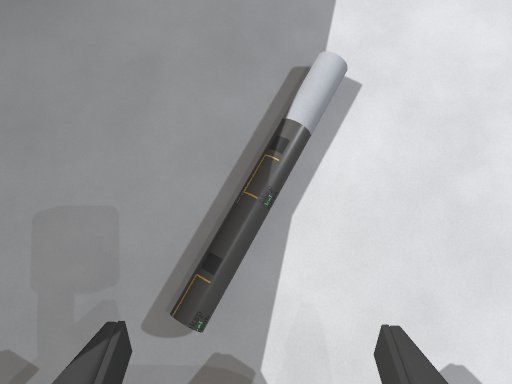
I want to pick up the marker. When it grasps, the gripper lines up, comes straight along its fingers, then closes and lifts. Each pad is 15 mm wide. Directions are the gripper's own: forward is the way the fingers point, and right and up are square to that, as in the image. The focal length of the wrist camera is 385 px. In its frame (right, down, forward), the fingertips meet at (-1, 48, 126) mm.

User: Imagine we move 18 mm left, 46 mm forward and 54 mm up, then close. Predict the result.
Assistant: The fingers miss it, and close on air.
